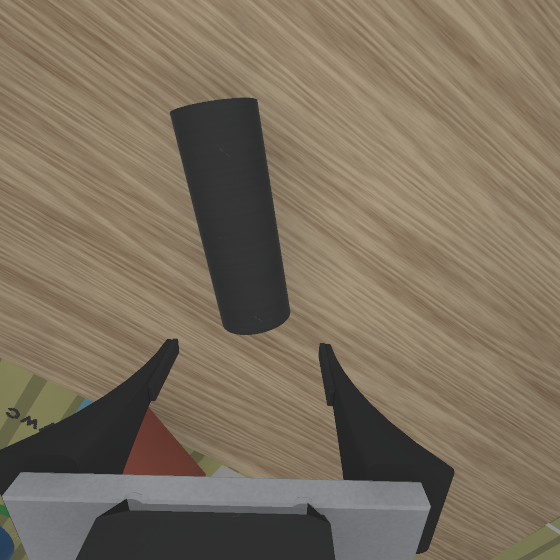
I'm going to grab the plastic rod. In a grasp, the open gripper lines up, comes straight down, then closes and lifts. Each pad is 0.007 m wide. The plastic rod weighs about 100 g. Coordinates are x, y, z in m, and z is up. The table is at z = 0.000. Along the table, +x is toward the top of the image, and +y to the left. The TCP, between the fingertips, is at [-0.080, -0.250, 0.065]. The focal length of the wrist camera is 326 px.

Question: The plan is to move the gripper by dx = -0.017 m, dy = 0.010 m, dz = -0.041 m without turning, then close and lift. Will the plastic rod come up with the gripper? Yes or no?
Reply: No

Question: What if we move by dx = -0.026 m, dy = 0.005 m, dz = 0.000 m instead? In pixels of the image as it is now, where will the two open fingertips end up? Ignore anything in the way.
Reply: [175, 396] and [305, 399]
